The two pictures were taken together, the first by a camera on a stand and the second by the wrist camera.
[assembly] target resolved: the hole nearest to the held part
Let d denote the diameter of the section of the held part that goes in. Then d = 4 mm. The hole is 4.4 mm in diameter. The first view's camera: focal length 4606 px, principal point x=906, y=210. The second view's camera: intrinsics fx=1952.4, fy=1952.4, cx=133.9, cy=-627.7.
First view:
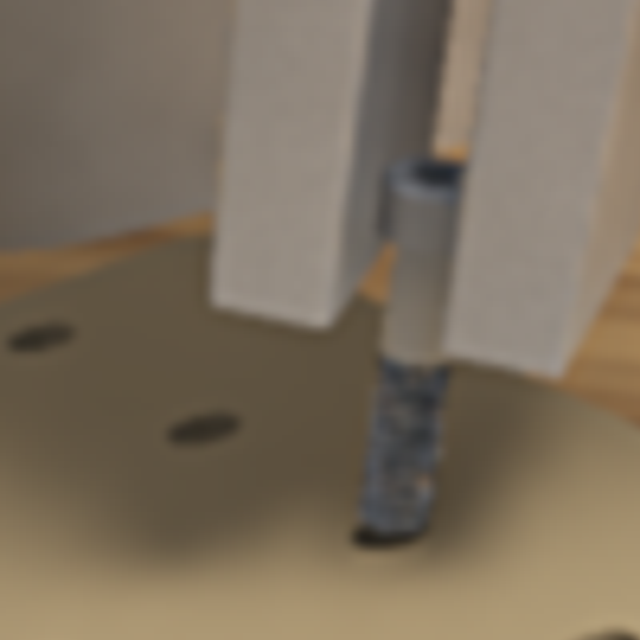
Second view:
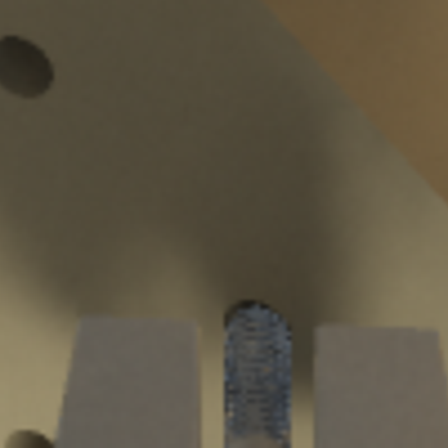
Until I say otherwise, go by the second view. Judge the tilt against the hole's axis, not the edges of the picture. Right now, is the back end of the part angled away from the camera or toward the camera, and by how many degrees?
Toward the camera, 8 degrees
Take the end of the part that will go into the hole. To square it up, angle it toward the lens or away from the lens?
Toward the lens
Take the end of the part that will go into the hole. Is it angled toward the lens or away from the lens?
Away from the lens
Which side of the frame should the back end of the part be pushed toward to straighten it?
Left
